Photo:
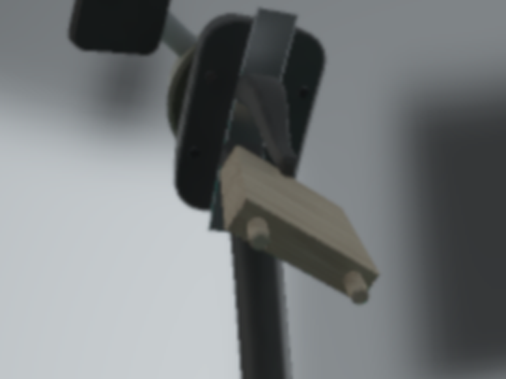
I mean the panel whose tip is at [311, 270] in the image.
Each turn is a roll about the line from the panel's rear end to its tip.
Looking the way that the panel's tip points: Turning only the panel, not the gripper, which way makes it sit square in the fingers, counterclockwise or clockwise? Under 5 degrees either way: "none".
clockwise
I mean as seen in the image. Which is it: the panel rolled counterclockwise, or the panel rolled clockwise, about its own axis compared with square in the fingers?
clockwise
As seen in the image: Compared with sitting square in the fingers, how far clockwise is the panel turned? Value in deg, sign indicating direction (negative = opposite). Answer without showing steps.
22
